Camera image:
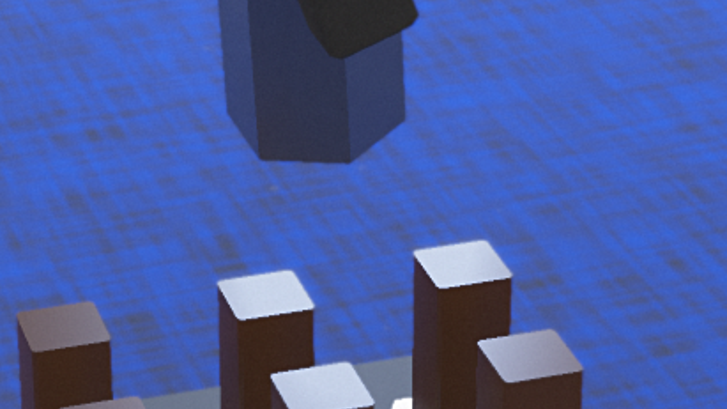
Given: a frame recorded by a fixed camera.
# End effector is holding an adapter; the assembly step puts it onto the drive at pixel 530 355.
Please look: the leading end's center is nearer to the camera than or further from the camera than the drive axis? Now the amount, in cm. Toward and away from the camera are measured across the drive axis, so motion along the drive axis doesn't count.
further, 0.8 cm
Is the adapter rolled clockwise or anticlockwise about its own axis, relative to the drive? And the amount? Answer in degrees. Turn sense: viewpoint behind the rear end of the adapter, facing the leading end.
clockwise, 26°
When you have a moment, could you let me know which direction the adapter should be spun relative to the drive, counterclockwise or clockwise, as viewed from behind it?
Counterclockwise
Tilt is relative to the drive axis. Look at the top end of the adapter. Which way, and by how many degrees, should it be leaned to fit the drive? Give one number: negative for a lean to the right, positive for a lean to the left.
-2°
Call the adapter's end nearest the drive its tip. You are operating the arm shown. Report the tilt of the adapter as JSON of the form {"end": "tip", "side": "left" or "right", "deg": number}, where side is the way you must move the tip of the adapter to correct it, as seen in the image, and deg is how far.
{"end": "tip", "side": "left", "deg": 2}
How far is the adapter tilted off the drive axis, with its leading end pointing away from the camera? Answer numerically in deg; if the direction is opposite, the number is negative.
8
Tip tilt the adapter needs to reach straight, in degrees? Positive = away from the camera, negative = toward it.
-8°
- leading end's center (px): (316, 119)
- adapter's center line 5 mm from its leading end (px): (312, 65)
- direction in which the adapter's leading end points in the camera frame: [0.10, 0.84, 0.53]
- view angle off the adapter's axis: 56°
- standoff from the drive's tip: 1.6 cm
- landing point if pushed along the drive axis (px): (316, 295)
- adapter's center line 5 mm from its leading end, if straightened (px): (315, 61)
